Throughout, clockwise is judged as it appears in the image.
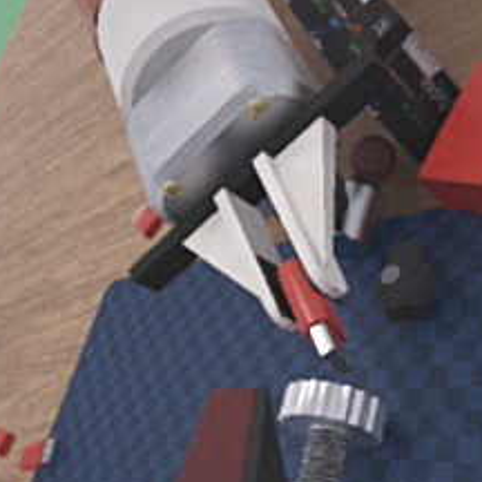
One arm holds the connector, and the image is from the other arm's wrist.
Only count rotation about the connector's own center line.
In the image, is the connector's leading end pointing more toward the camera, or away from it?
toward

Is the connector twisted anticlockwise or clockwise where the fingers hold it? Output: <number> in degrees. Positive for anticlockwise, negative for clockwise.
-14
